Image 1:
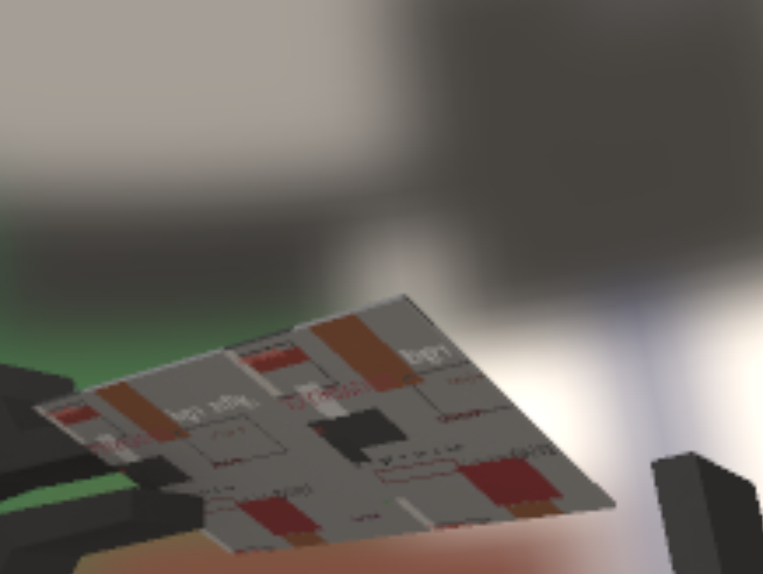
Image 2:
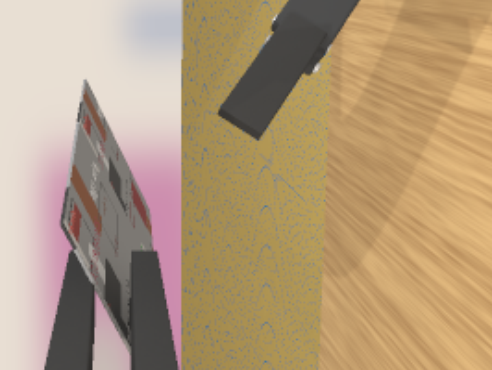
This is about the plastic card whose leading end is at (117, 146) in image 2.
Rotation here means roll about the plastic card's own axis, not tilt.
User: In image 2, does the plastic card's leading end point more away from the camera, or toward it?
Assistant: Away
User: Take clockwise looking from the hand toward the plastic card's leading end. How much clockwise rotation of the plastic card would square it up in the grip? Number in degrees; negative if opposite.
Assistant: 25
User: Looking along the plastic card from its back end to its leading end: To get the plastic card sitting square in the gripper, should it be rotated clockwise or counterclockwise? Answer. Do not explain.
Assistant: Clockwise
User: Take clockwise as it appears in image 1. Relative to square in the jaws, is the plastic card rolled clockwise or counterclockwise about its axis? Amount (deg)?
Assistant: 25° clockwise
